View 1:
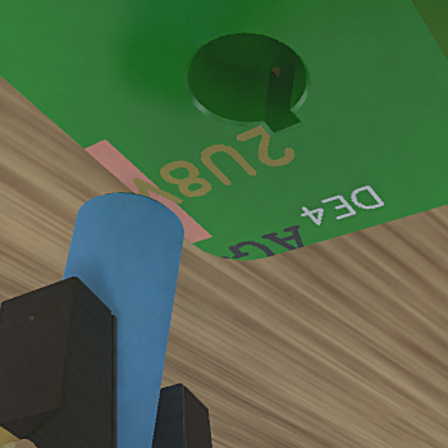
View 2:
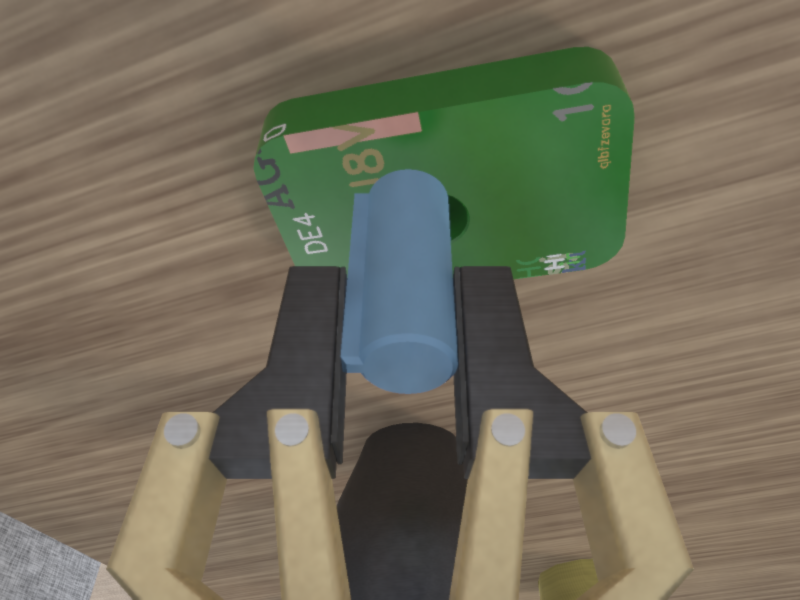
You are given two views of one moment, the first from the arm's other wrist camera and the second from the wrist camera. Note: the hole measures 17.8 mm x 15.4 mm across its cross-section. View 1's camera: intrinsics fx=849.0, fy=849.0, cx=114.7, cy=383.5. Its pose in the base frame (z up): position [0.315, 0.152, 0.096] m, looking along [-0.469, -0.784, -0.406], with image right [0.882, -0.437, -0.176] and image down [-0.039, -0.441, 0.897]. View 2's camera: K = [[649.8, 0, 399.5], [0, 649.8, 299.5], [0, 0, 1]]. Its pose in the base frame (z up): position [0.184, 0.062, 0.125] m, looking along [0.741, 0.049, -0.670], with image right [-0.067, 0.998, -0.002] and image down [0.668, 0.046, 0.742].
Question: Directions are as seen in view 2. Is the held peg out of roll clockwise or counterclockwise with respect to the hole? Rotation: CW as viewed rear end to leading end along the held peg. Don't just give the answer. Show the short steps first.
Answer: Across its leading end, its midline runs from (366, 198) to (449, 199)
Matched to the hole, that would run from (367, 205) to (449, 192)
So it's rolled about 11° clockwise
Final answer: Clockwise
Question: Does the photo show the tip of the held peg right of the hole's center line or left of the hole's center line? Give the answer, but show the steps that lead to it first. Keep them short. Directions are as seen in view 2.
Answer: Leading end at (408, 199), hole at (433, 221)
Gap along the axis ≈ 14.2 mm
Pushed straight in, it lands at (407, 154)
Its miss has a component of 23.8 px left
Scale that way ≈ 4.66 px/mm
Offset = 23.8 / 4.66 = 5.1 mm
Final answer: Left
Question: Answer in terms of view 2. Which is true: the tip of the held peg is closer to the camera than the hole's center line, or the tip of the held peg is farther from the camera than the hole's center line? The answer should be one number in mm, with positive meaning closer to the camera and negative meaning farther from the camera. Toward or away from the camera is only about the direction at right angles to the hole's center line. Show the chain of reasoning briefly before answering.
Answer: View 2: leading end at (408, 199), hole at (433, 221)
View 1: leading end at (130, 222), hole at (245, 83)
Let g be the gap along the axis, d the offset away from view 2's camera, and s the offset to the right in view 2
s ≈ -5.1 mm
In view 2 it looks -4.5 mm out along the axis: 0.66 g + 0.75 d + 0.02 s = -4.5
In view 1 it looks 19.8 mm out along the axis: 0.71 g - 0.36 d - 0.6 s = 19.8
Solving: g = 14.2 mm, d = -18.4 mm
Final answer: 18.4
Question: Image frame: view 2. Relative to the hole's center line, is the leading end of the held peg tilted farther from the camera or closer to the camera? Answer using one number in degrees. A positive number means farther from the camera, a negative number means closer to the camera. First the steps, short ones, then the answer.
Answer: If it were straight, the held peg would be seen about 39° from end-on
It's seen about 40° from end-on
Its rear end leans 40 - 39 = 1° farther from the camera, so its leading end points closer to the camera
Final answer: -1
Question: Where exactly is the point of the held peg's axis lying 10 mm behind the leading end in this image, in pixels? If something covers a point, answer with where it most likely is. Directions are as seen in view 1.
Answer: (119, 284)
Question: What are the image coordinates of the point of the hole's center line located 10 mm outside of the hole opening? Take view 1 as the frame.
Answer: (236, 143)
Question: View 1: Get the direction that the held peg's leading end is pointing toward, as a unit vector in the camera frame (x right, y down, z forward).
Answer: [0.16, -0.90, 0.41]
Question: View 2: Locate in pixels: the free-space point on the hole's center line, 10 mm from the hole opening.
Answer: (435, 252)
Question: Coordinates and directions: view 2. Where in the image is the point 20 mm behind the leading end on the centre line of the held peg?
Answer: (407, 275)
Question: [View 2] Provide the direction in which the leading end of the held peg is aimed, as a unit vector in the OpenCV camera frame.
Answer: [0.01, -0.75, 0.66]
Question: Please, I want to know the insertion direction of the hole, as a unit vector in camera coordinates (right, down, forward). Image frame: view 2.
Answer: [0.00, -0.74, 0.67]
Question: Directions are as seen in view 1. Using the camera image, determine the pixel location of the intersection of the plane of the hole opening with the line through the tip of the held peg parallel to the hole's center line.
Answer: (147, 143)
